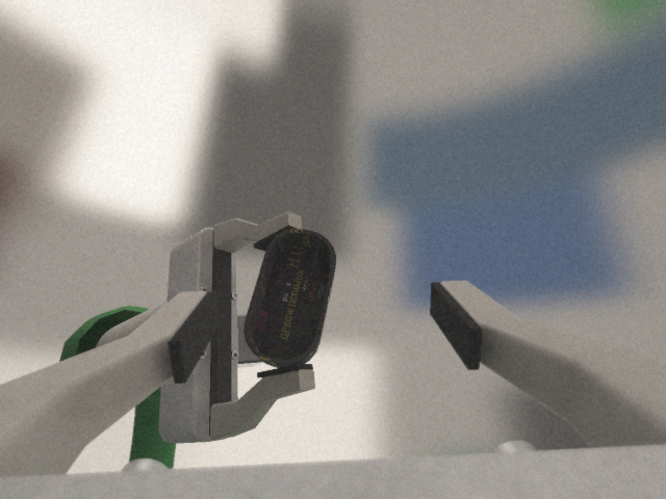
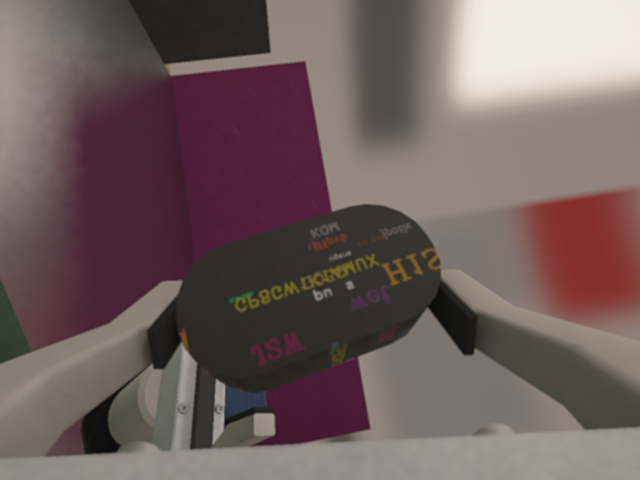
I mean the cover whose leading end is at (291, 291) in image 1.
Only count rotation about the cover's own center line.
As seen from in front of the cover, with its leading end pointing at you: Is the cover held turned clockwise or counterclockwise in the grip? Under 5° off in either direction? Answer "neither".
clockwise

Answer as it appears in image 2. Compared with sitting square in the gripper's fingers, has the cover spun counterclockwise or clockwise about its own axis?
counterclockwise
